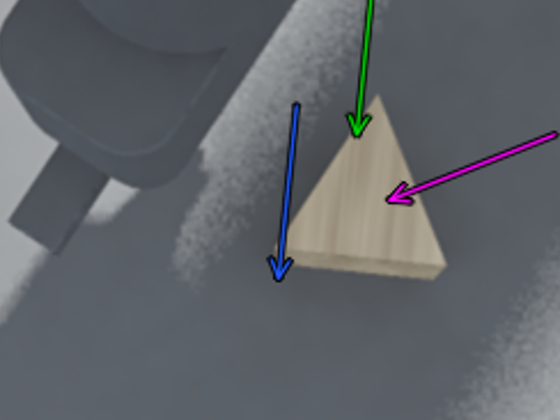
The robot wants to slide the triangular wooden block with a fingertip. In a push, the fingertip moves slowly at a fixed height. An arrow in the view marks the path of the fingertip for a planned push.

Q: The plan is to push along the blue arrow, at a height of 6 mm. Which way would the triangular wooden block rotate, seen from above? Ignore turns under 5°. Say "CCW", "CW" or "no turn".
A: CCW
